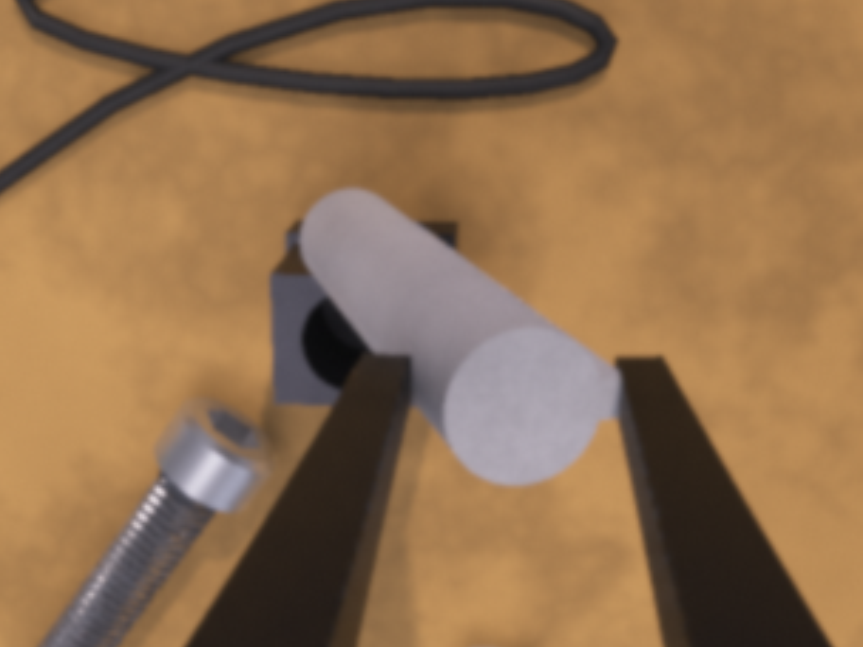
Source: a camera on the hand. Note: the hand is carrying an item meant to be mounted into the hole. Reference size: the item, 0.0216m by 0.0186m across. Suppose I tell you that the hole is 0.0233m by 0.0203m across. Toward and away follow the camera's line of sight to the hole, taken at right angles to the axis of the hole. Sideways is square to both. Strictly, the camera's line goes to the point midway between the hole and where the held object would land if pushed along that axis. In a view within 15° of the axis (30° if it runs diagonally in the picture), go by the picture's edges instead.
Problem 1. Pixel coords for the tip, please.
(350, 239)
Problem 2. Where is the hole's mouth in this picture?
(354, 342)
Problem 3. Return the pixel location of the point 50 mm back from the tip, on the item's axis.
(417, 305)
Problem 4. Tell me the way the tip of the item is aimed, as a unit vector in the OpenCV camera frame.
[-0.28, -0.09, 0.96]
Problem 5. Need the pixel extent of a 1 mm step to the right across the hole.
5.3
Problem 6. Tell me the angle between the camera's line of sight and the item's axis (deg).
16°
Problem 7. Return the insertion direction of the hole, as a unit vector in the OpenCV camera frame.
[0.03, -0.10, 0.99]
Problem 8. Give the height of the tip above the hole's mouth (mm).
5 mm
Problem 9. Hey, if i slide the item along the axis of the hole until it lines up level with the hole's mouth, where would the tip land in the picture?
(354, 233)
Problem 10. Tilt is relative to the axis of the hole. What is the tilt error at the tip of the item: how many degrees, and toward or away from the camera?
8° away from the camera
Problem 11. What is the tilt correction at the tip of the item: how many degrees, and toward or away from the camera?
8° toward the camera
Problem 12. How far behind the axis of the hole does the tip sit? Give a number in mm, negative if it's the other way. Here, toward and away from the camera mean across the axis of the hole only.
-19
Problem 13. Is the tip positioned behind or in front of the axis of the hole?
in front
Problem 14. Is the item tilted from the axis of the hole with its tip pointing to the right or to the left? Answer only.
left
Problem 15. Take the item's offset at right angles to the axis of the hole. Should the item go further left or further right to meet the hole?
right
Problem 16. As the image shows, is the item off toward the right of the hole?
No
